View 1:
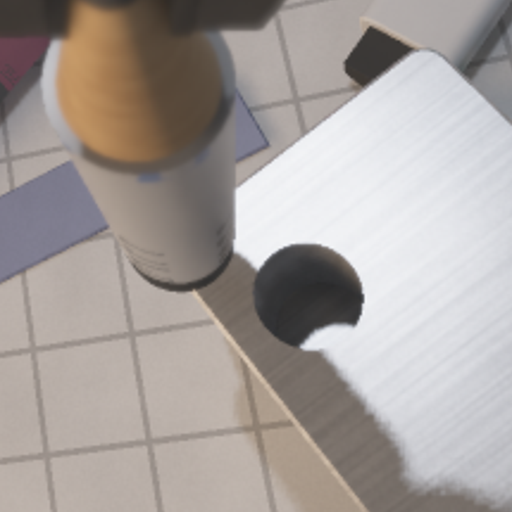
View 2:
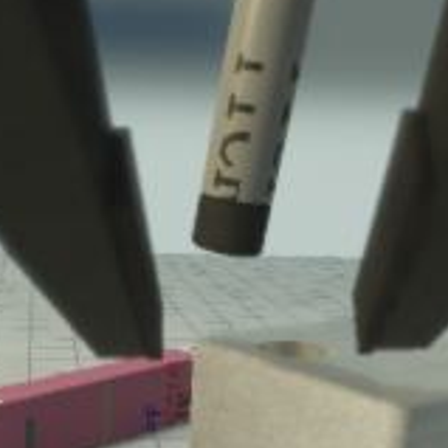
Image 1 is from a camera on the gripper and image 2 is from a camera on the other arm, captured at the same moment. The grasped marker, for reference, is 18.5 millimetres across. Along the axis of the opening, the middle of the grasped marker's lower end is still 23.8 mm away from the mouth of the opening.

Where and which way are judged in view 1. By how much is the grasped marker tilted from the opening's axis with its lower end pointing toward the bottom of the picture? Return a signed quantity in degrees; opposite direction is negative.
-4
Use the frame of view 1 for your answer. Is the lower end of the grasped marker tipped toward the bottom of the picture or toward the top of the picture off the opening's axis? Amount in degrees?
4 degrees up
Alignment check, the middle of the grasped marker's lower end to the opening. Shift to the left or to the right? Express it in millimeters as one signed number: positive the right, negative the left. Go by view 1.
18
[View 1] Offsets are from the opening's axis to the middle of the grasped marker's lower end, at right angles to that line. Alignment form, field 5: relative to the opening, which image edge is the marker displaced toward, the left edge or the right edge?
Left edge
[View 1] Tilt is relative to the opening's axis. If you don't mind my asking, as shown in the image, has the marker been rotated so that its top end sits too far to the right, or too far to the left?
Its top end sits 7° too far to the right.
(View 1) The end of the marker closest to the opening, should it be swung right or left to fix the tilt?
It should be swung right.
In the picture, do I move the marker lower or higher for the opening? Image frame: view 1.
Move it lower in the picture.
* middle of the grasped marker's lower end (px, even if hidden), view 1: (178, 237)
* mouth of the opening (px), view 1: (307, 295)
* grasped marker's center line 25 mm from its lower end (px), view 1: (172, 212)
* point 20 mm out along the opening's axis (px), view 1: (297, 274)
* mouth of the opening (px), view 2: (295, 349)
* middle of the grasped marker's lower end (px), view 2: (225, 249)
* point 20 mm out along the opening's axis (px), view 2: (301, 270)
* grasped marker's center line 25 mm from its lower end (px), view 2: (245, 151)
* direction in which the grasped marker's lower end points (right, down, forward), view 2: [-0.16, 0.94, 0.29]
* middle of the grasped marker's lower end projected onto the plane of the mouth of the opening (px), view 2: (220, 340)
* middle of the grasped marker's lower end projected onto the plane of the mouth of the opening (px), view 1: (201, 264)
